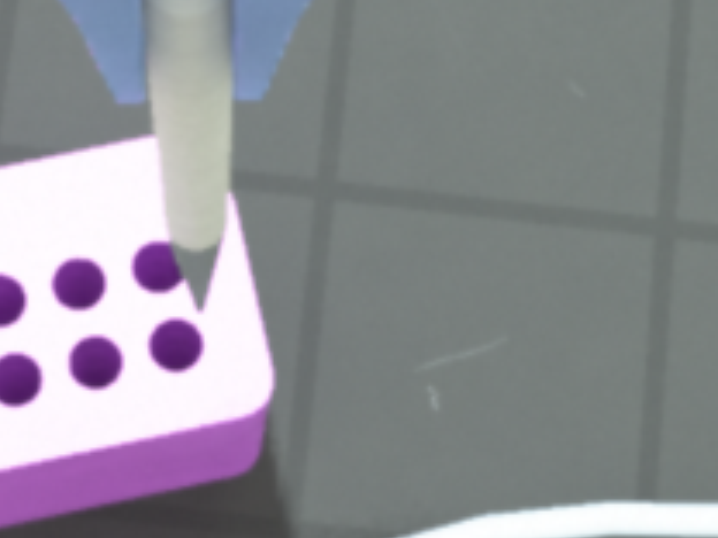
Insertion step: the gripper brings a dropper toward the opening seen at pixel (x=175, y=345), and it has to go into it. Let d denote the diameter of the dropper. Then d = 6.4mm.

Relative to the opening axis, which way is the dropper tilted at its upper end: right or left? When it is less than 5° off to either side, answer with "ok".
ok
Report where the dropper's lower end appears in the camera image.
[200, 308]
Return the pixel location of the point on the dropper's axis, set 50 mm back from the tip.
[195, 207]
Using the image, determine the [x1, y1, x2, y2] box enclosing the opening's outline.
[147, 317, 204, 373]
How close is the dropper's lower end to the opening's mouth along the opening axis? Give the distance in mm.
Unclear from nearly end-on: roughly 19 to 51 mm. A side view would settle it.
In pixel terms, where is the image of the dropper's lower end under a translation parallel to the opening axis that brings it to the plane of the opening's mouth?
[200, 362]
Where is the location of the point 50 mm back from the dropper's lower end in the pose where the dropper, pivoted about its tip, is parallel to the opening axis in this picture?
[199, 208]
